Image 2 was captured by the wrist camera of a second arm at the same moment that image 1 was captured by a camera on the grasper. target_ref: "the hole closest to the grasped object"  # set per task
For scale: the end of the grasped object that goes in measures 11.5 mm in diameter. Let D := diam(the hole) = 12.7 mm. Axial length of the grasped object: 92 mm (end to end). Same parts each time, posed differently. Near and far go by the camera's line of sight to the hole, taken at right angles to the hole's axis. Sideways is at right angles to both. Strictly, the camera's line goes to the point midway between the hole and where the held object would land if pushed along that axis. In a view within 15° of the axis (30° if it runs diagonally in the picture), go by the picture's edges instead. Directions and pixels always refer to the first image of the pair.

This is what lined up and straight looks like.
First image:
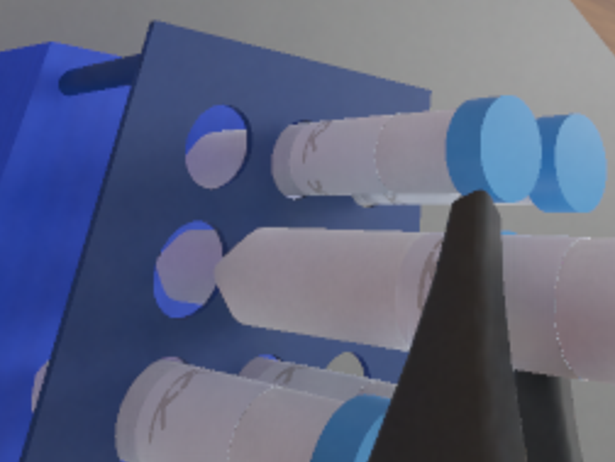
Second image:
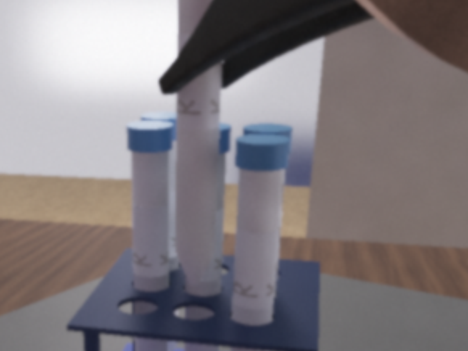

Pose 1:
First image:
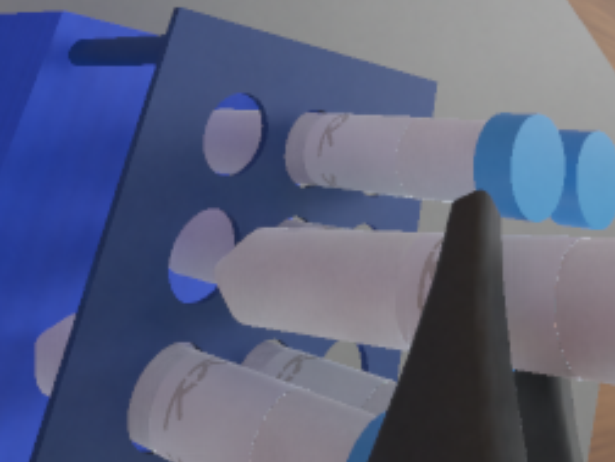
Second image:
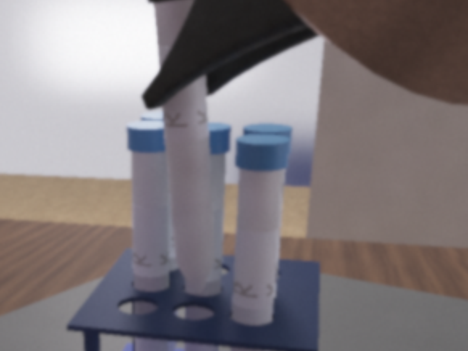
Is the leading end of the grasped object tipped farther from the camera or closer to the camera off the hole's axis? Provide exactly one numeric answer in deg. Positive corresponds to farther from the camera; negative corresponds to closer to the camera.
5
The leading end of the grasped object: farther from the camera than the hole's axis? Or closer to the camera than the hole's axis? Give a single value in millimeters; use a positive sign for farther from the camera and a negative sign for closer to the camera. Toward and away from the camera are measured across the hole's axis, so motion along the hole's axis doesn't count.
-1.2
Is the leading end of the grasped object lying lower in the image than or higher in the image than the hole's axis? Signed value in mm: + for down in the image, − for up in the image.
1.5
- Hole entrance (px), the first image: (206, 255)

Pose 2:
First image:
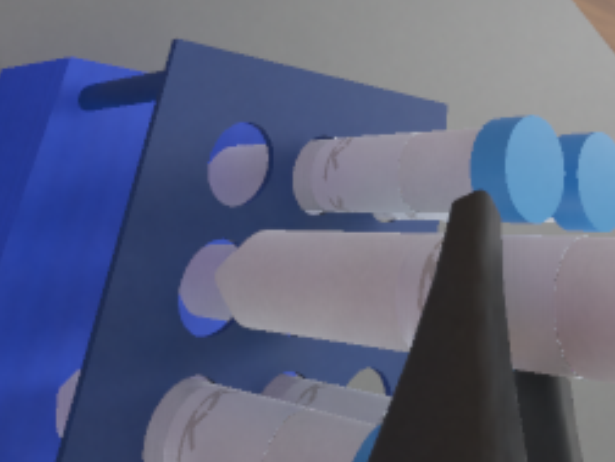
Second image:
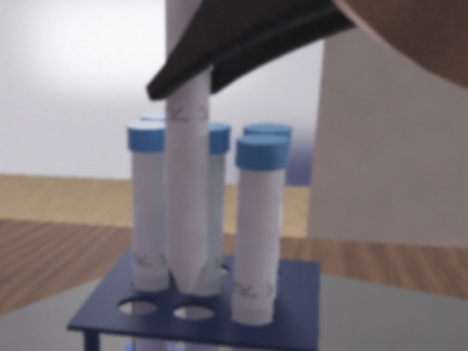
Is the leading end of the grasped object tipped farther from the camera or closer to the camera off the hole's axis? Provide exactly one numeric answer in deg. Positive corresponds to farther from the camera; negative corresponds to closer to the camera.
0
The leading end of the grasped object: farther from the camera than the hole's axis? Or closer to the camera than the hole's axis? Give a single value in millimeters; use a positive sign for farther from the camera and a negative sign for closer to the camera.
-4.0
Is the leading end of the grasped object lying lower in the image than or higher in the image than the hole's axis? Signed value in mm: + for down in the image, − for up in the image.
-1.6
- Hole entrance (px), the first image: (216, 286)

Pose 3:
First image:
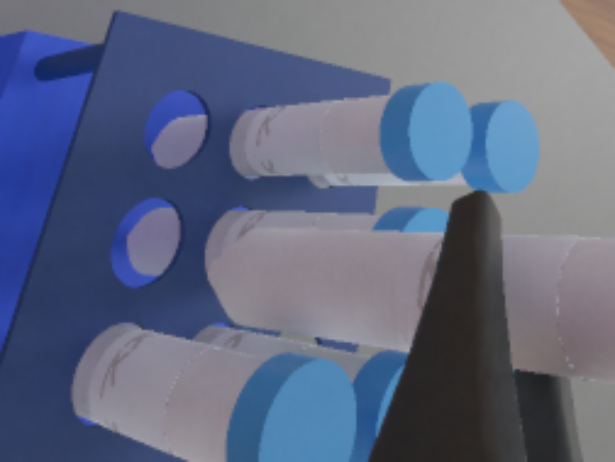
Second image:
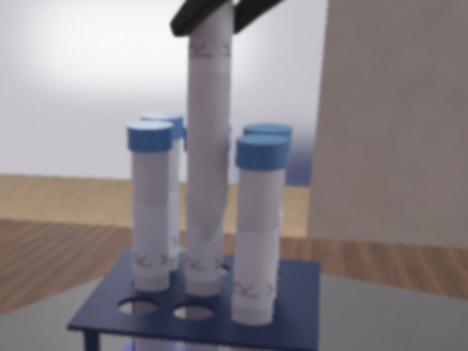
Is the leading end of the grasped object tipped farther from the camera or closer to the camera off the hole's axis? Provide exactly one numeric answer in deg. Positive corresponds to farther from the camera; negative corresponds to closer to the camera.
-2
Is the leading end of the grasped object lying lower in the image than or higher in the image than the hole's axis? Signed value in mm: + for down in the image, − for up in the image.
3.0
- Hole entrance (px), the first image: (149, 241)
